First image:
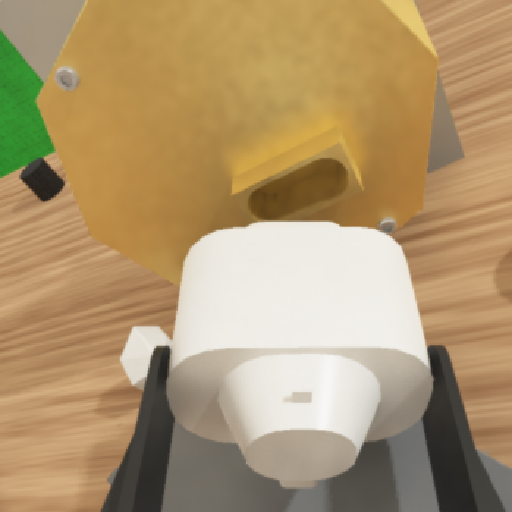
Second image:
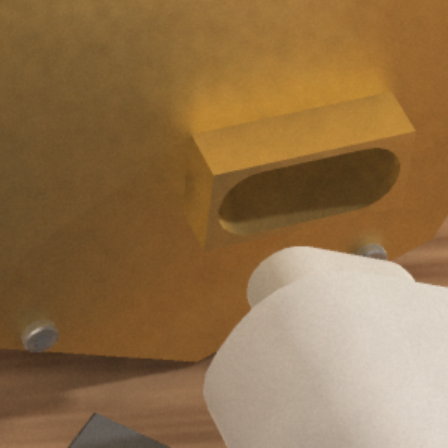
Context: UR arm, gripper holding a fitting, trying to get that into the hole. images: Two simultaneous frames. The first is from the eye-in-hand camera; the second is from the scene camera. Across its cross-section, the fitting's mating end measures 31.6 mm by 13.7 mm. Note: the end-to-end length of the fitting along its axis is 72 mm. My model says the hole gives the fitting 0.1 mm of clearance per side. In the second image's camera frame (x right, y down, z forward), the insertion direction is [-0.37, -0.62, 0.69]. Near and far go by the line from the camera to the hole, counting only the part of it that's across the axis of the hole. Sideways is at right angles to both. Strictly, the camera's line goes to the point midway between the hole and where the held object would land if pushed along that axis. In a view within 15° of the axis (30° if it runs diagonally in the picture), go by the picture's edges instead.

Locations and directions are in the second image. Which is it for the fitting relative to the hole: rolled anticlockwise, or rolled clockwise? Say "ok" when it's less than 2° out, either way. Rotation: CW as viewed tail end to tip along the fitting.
clockwise
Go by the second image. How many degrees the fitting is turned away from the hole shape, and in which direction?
28° clockwise
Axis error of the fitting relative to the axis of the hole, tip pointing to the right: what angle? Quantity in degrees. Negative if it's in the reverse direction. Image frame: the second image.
0
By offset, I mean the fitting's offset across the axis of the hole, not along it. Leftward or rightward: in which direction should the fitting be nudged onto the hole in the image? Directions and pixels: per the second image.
Rightward
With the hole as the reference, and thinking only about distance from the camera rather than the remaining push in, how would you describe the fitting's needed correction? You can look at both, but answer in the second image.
Closer to the camera
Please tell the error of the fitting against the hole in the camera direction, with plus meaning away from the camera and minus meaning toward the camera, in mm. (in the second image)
+2 mm
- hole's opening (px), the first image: (297, 193)
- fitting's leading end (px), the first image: (293, 241)
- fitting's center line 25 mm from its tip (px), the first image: (295, 300)
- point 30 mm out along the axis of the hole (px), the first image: (300, 257)
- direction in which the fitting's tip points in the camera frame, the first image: [0.00, -0.76, 0.65]
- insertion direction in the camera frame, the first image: [0.00, -0.76, 0.65]
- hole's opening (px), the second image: (310, 191)
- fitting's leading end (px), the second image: (327, 283)
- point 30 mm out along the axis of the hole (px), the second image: (385, 323)
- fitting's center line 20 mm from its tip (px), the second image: (378, 374)
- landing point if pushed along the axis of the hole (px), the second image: (287, 212)
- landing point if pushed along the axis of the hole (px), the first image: (291, 207)
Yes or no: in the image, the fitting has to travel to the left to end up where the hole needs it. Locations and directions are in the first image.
No
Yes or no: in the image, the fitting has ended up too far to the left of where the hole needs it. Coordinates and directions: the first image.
Yes
